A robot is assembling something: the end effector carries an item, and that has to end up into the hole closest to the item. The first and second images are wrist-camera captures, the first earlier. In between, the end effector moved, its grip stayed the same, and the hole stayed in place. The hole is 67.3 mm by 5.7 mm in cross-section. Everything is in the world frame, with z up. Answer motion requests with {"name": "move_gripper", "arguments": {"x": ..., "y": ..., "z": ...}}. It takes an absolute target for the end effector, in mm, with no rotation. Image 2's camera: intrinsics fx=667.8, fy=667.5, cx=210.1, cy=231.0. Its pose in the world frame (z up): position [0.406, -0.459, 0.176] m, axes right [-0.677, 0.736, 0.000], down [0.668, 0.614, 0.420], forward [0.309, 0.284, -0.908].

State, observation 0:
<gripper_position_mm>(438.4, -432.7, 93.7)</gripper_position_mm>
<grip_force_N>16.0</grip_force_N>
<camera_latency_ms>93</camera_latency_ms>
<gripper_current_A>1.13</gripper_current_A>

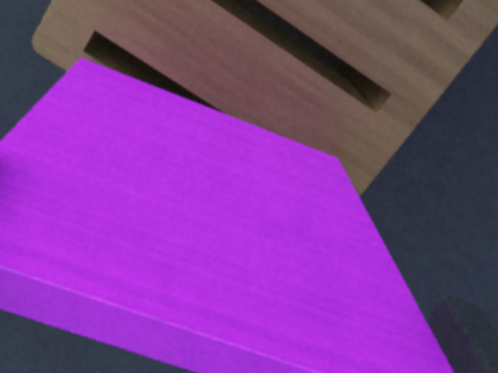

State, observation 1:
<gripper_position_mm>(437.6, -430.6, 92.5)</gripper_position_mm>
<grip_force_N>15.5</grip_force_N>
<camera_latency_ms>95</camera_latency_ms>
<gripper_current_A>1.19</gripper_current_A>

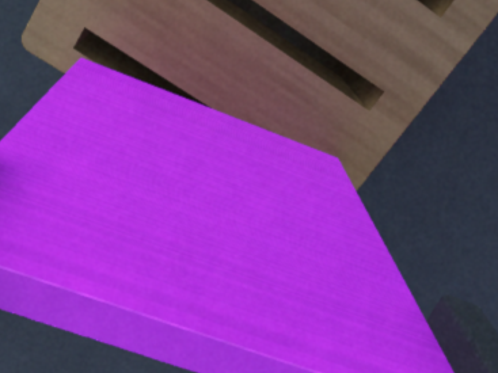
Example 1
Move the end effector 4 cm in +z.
{"name": "move_gripper", "arguments": {"x": 437.6, "y": -430.6, "z": 132.5}}
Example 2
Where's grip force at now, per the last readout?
15.5 N
